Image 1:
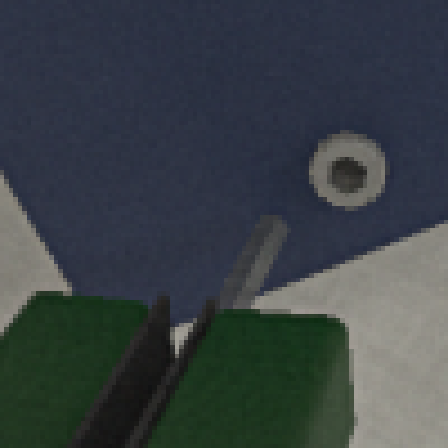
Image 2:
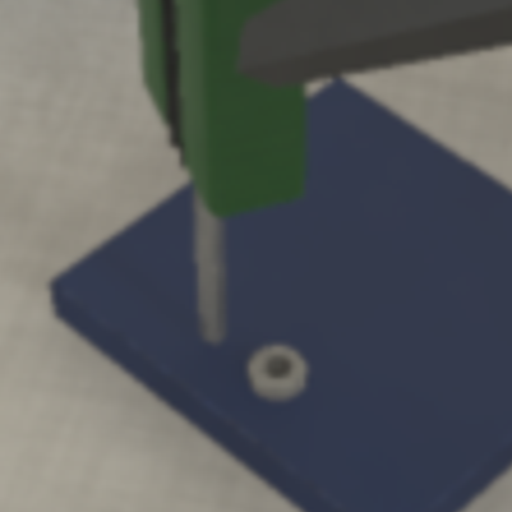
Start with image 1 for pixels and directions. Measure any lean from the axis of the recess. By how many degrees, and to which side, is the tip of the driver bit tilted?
3.2° to the right
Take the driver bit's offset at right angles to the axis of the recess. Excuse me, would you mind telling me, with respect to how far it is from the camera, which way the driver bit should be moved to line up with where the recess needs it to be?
Nearer the camera
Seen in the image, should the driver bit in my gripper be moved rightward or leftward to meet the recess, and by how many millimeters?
Rightward, 5.9 mm
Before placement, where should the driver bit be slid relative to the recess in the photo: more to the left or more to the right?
It should be slid more to the right.
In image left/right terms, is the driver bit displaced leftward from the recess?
Yes
